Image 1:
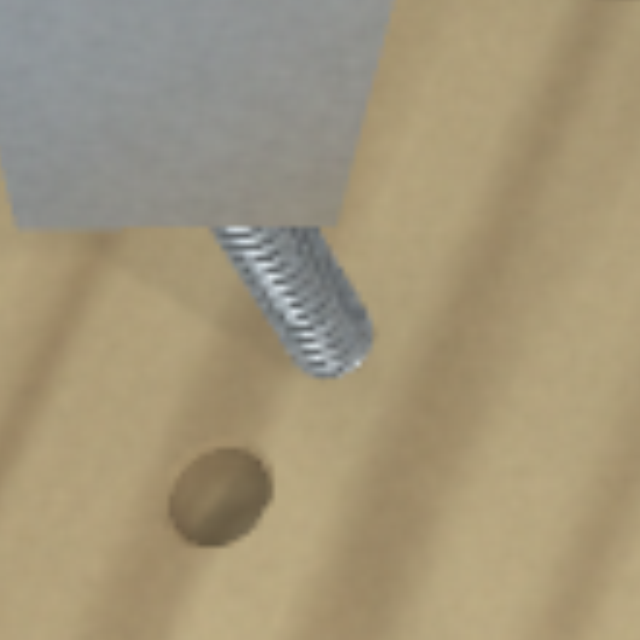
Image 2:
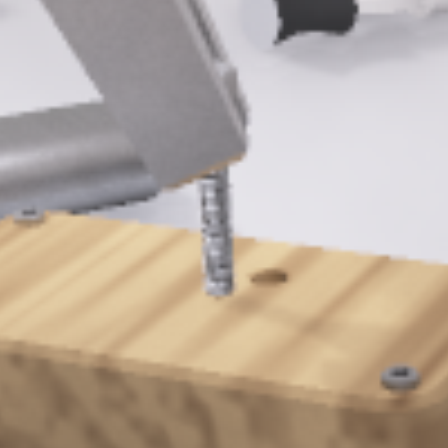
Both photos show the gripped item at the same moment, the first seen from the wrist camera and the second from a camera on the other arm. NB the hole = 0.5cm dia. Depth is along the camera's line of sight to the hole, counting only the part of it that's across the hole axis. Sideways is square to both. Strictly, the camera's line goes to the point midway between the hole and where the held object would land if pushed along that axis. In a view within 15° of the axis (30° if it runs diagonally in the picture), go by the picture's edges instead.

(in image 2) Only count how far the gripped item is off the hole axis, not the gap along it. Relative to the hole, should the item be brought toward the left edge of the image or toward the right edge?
It should be brought toward the right edge.
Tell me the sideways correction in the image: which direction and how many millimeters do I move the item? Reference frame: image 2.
Right, 6.4 mm
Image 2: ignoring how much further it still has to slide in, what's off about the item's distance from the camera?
it's too close
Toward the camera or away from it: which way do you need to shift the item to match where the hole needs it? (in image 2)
Away
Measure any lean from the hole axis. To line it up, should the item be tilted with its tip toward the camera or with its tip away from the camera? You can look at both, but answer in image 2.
Tilt it 3° with its tip toward the camera.
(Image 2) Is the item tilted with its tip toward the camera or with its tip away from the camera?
It's tilted 3° with its tip away from the camera.
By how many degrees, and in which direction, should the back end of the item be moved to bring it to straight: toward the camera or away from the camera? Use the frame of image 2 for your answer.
3°, away from the camera
